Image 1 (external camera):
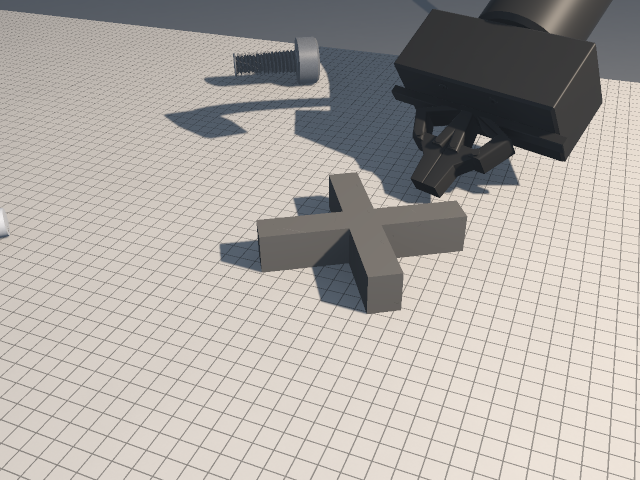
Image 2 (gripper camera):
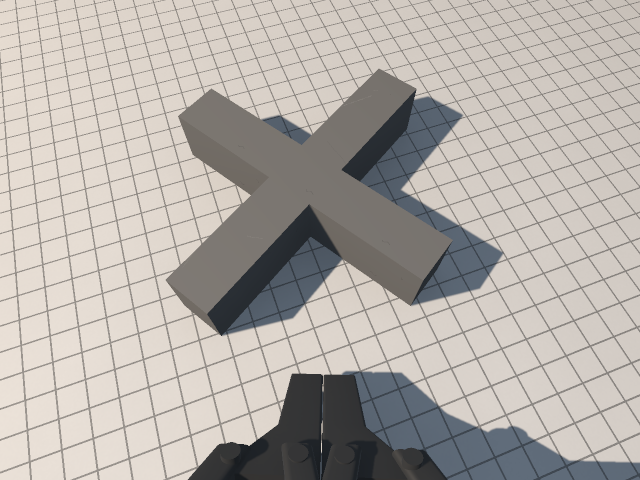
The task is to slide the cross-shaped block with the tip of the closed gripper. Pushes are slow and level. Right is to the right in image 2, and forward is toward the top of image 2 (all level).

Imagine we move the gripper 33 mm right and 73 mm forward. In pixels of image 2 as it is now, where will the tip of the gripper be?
(414, 177)

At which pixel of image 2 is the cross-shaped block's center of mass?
(306, 192)

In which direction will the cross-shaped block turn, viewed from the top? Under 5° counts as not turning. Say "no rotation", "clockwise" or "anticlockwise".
anticlockwise

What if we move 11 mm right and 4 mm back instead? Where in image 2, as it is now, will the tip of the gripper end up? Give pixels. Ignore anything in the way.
(364, 405)
